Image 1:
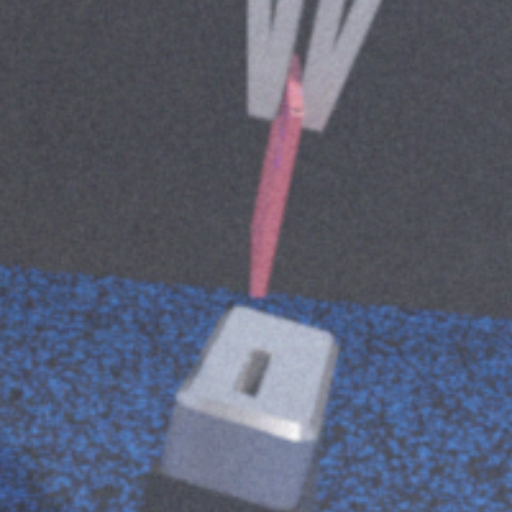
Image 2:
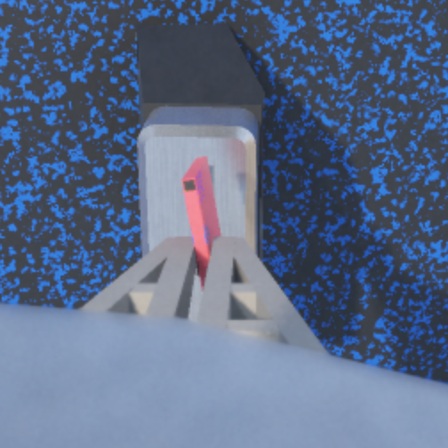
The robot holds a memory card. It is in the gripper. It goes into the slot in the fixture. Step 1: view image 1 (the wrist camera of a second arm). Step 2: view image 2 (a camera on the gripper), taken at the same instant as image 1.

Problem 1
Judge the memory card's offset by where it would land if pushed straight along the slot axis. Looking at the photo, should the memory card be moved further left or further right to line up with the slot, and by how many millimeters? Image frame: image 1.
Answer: Further right, 4.6 mm

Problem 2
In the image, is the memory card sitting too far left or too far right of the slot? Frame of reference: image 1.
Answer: Left

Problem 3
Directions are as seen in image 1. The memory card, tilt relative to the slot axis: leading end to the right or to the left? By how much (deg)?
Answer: Right, 3.0°

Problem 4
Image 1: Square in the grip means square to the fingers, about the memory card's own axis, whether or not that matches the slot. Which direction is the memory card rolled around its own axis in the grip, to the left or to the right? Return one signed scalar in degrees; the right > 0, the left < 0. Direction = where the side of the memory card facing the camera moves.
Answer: 9.8

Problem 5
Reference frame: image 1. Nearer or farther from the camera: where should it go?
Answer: farther

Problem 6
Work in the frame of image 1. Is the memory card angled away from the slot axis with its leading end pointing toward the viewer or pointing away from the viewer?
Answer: Away

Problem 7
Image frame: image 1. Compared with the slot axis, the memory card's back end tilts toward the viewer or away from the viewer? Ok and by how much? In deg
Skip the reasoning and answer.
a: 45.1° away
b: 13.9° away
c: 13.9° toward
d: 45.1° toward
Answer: c

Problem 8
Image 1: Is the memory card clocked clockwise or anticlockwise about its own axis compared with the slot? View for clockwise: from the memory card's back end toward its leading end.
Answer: Anticlockwise

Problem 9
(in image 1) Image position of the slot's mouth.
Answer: (254, 370)

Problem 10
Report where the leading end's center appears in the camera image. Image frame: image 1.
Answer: (257, 260)

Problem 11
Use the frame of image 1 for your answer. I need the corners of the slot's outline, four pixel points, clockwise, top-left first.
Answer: (253, 346), (273, 352), (255, 397), (234, 390)

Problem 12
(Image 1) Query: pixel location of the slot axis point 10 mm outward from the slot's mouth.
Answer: (268, 320)

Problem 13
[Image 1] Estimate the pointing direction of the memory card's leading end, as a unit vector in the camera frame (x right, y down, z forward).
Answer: [-0.16, 0.82, 0.55]

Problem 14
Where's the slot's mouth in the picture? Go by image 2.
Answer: (204, 223)

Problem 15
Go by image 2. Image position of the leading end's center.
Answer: (212, 219)

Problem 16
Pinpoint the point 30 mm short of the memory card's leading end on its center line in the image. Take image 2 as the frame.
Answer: (203, 253)

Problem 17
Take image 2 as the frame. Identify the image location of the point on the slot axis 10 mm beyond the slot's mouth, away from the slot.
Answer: (199, 243)

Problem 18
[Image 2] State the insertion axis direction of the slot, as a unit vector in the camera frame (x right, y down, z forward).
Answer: [0.04, -0.36, 0.93]

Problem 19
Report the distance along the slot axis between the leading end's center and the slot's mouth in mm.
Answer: 23.0 mm

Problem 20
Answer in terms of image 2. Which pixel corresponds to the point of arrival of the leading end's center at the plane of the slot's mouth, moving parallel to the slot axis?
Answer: (222, 175)

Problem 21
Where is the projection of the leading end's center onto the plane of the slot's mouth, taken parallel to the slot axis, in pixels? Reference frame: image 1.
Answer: (223, 383)
